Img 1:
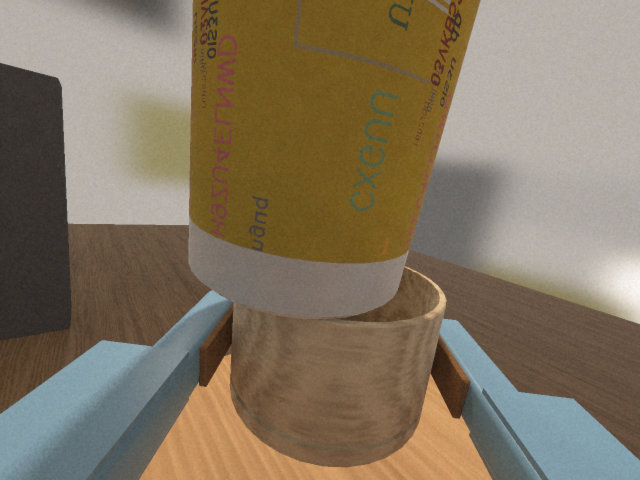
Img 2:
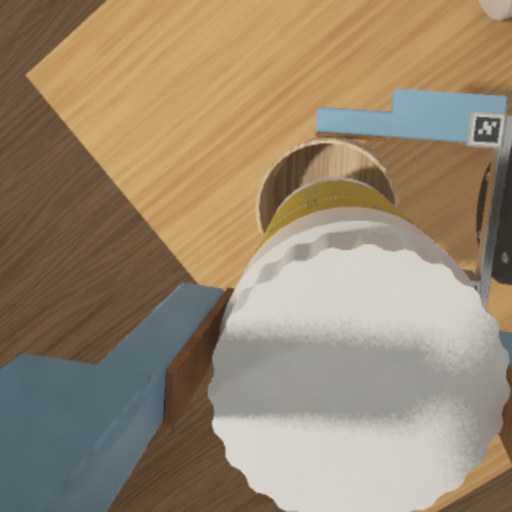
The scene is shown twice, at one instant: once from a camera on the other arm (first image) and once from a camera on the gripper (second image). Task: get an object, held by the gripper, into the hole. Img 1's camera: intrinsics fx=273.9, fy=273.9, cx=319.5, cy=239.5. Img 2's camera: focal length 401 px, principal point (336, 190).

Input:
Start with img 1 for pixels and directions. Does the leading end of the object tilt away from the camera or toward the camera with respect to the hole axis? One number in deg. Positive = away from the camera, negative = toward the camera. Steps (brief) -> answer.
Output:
Leading end at (297, 263)
50 mm back along its center line: (323, 92)
If it were straight, that would be at (314, 95)
The difference has a component of 5.5 px toward the camera
At about 1.13 px/mm, that's 5.5 / 1.13 = 4.9 mm
Its tail end leans asin(4.9 / 50) = 6° that way, so its leading end points away from the camera
Answer: 6

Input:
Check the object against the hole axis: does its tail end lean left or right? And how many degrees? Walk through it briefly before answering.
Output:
Leading end at (297, 263)
50 mm back along its center line: (323, 92)
If it were straight, that would be at (314, 95)
The difference has a component of 10.3 px right
At about 3.64 px/mm, that's 10.3 / 3.64 = 2.8 mm
Its tail end leans asin(2.8 / 50) = 3° that way, so its leading end points left
Answer: 3° right

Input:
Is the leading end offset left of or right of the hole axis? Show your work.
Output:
Leading end at (297, 263), hole at (339, 273)
Gap along the axis ≈ 3.5 mm
Pushed straight in, it lands at (296, 273)
Its miss has a component of 42.4 px left
Scale that way ≈ 2.99 px/mm
Offset = 42.4 / 2.99 = 14.2 mm
Answer: left

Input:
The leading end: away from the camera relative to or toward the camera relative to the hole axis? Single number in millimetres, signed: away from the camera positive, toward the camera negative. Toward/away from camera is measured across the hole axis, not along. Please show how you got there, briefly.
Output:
Img 1: leading end at (297, 263), hole at (339, 273)
Img 2: leading end at (335, 243), hole at (326, 211)
Let g be the gap along the axis, d the offset away from img 1's camera, and s the offset to the right in img 1
s ≈ -14.2 mm
In img 1 it looks 1.2 mm out along the axis: 0.95 g + 0.32 d + 0.03 s = 1.2
In img 2 it looks 8.7 mm across the axis (right is positive): -0.97 d - 0.24 s = 8.7
Solving: g = 3.5 mm, d = -5.5 mm
Answer: -5.5

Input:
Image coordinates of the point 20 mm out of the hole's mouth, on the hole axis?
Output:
(346, 215)

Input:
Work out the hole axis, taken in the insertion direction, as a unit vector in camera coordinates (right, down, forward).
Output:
[-0.11, 0.97, 0.21]

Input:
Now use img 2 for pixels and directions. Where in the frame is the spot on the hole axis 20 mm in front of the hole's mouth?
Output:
(323, 223)

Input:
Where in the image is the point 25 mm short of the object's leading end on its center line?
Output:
(338, 260)

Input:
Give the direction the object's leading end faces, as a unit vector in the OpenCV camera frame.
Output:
[-0.05, -0.14, 0.99]

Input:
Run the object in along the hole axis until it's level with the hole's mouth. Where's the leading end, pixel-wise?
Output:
(336, 241)

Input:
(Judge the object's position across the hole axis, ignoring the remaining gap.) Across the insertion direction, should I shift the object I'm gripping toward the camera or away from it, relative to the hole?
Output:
I should shift it toward the camera.

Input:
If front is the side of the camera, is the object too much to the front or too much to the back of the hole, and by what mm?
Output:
Too much to the back, 13.1 mm.
